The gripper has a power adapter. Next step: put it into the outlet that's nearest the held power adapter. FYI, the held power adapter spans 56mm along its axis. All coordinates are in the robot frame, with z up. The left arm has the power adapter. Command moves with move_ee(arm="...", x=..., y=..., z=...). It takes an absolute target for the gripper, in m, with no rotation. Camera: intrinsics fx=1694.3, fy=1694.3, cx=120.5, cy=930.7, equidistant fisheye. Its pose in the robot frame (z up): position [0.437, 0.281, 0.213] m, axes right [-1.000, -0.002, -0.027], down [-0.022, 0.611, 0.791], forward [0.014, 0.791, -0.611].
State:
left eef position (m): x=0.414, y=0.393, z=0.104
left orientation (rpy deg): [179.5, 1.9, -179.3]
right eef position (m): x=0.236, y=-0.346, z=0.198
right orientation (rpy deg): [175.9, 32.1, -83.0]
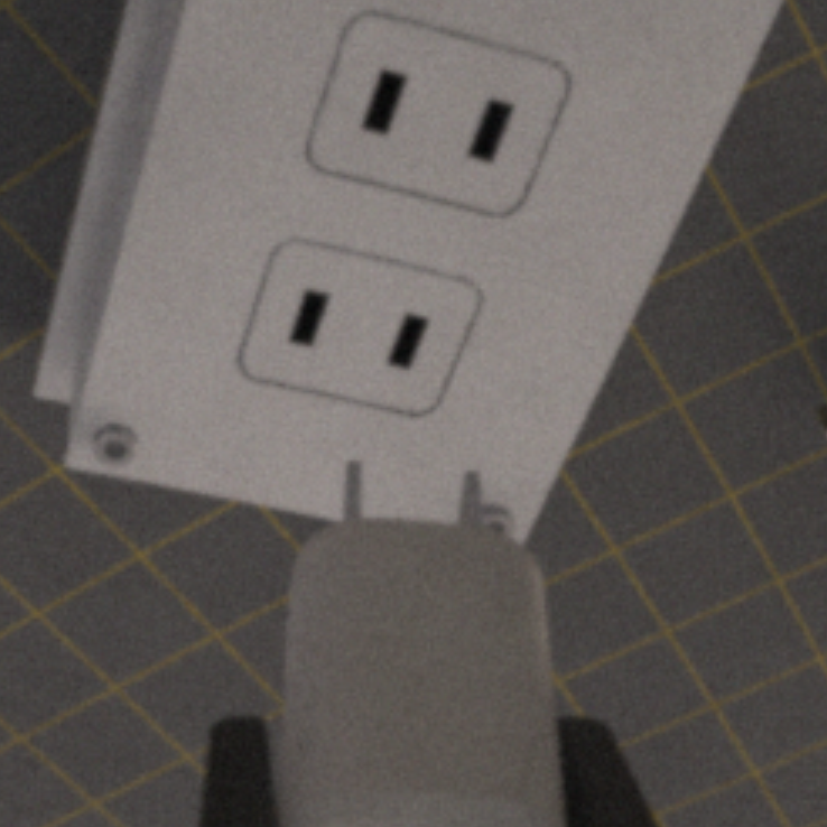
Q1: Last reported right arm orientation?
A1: [175.9, 32.1, -83.0]
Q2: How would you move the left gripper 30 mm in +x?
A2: move_ee(arm="left", x=0.444, y=0.393, z=0.104)
